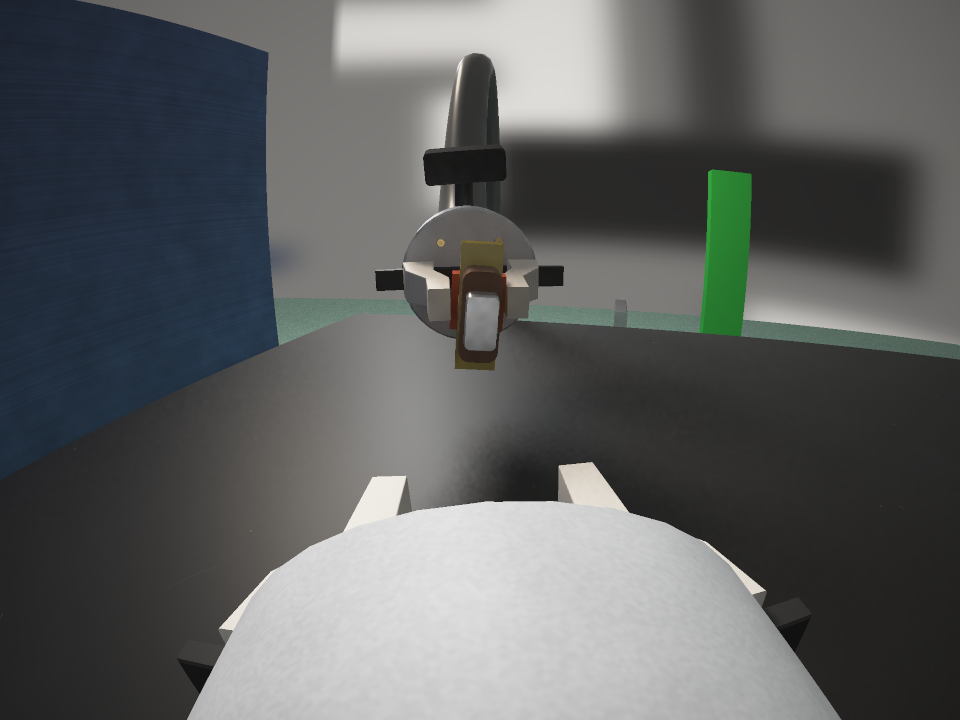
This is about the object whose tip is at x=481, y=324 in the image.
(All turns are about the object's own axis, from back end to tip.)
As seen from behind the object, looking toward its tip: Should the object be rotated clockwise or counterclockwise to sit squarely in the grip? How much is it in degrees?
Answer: clockwise, 4.4°

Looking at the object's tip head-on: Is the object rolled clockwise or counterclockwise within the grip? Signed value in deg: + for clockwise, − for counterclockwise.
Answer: 4.4
